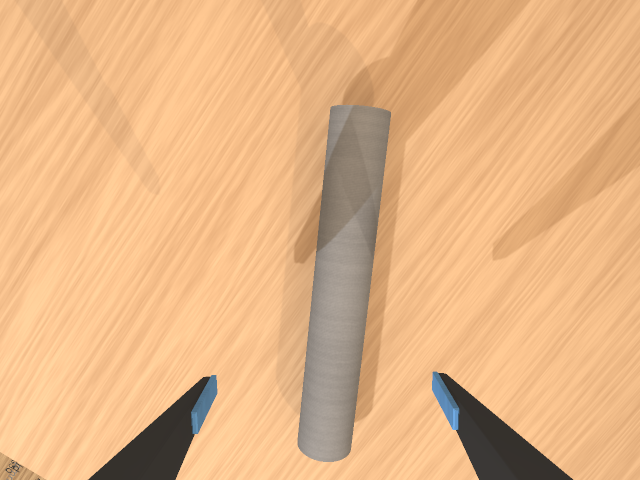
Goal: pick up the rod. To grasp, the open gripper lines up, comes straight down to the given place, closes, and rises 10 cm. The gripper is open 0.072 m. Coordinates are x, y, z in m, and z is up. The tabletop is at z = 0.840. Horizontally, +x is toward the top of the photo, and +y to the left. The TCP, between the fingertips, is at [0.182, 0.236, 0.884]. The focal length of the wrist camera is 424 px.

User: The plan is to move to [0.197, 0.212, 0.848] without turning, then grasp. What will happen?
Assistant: It's held firmly, and lifts cleanly.
